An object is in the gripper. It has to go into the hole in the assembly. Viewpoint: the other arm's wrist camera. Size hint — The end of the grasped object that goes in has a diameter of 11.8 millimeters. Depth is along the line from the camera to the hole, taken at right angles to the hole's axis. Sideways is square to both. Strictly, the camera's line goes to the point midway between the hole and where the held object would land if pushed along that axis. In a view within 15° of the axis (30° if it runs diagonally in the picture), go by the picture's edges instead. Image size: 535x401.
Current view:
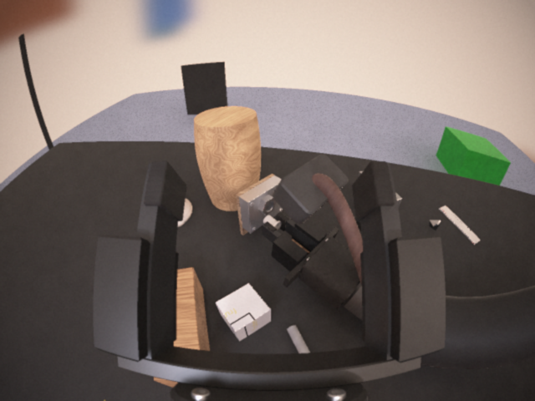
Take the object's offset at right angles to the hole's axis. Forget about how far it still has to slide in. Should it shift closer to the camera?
No
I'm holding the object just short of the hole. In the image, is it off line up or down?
down
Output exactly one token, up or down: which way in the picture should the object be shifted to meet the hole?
up
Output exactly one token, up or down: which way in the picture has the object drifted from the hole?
down
